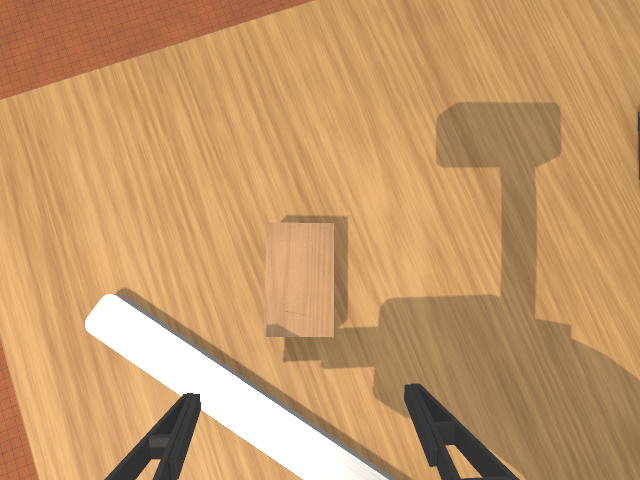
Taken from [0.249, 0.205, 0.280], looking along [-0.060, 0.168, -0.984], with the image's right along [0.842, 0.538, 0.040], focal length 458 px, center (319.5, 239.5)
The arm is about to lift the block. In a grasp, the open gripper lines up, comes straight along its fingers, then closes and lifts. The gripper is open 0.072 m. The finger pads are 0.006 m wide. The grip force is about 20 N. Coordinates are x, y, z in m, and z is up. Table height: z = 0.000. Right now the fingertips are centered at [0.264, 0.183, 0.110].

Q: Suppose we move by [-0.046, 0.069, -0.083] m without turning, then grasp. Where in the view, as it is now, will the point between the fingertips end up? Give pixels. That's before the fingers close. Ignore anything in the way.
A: [300, 220]

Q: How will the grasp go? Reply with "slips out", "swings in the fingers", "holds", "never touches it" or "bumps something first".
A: holds
